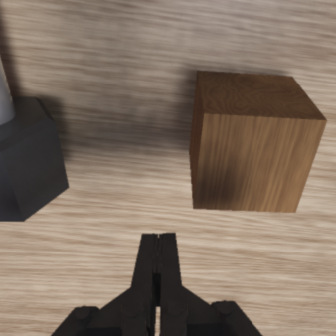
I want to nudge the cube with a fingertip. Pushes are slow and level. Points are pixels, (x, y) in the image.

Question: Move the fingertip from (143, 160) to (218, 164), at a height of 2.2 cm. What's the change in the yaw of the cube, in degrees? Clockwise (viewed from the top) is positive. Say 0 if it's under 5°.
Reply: -32
